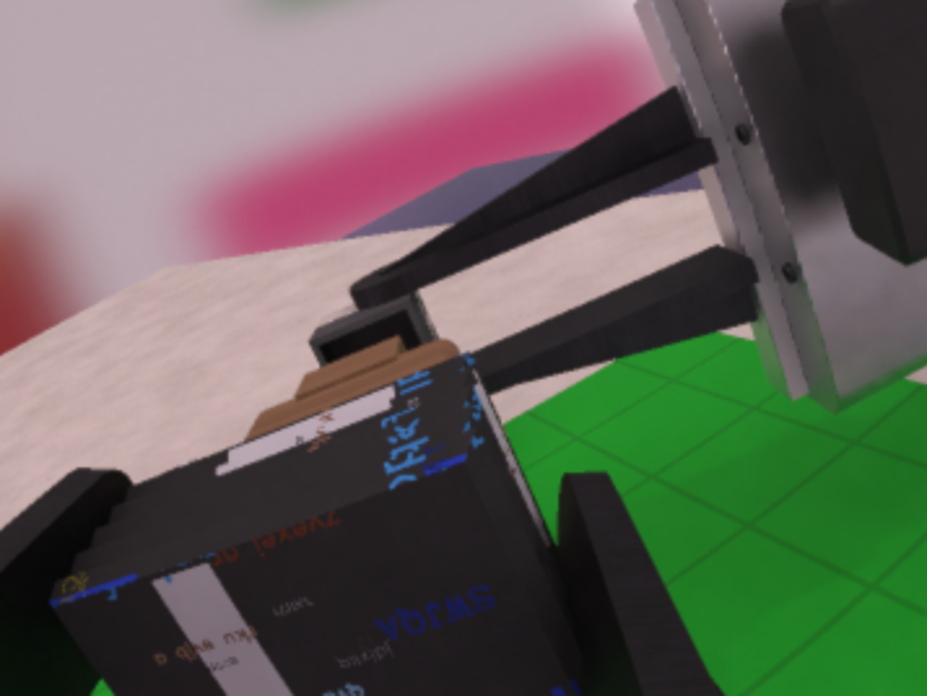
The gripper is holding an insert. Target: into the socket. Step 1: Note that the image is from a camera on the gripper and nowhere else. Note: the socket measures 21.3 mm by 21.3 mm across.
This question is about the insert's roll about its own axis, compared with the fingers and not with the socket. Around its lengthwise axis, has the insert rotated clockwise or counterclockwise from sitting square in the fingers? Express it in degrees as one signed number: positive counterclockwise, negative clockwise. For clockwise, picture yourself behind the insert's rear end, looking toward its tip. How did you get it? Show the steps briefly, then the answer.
Across its tip, its midline runs from x=330, y=415 to x=418, y=380
Square in the fingers, that would run from x=325, y=398 to x=422, y=397
So it's rolled about 22° counterclockwise
Answer: 22

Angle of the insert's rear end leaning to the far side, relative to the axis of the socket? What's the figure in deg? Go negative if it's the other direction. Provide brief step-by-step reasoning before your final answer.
If it were straight, the insert would be seen about 20° from end-on
It's seen about 21° from end-on
Its rear end leans 21 - 20 = 1° to the far side, so its tip points to the near side
Answer: 1

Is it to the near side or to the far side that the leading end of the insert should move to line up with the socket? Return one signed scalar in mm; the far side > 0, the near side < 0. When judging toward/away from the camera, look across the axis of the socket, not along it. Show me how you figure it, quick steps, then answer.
Tip at x=373, y=398, socket at x=381, y=370
Gap along the axis ≈ 26.5 mm
Pushed straight in, it lands at x=382, y=357
Its miss has a component of 12.4 px to the near side
Scale that way ≈ 4.33 px/mm
Offset = 12.4 / 4.33 = 2.9 mm
Answer: 2.9

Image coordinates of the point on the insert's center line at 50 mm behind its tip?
x=344, y=525

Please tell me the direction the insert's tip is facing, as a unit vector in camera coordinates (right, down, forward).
[-0.02, -0.22, 0.98]
